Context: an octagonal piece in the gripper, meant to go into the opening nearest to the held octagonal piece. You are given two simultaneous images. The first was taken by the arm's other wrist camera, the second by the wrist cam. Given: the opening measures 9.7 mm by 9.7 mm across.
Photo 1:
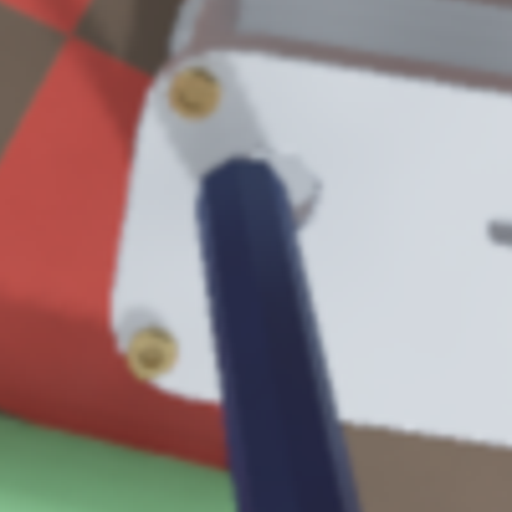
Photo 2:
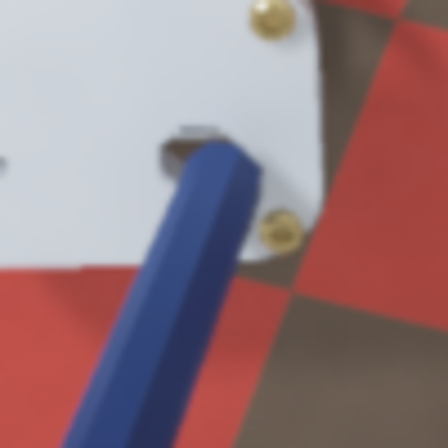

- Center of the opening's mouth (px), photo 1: (270, 194)
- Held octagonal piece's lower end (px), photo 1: (240, 193)
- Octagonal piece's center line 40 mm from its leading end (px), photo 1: (287, 449)
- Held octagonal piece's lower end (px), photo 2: (226, 175)
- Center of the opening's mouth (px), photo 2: (199, 161)
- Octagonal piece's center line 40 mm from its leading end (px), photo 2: (142, 387)
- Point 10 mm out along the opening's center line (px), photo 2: (199, 212)
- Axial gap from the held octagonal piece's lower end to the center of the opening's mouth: 2 mm
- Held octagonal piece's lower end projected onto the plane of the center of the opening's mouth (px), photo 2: (225, 164)
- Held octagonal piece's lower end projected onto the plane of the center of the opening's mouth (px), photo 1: (242, 184)
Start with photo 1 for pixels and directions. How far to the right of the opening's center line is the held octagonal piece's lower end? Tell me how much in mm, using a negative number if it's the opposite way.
-3
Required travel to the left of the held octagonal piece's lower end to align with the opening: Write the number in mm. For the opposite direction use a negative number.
-3
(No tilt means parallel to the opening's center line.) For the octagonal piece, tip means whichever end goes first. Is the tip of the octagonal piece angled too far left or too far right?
Too far left
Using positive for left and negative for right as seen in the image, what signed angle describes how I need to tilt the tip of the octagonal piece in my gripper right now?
-13°
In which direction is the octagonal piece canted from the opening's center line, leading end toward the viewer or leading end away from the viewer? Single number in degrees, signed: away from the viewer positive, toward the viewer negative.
-5
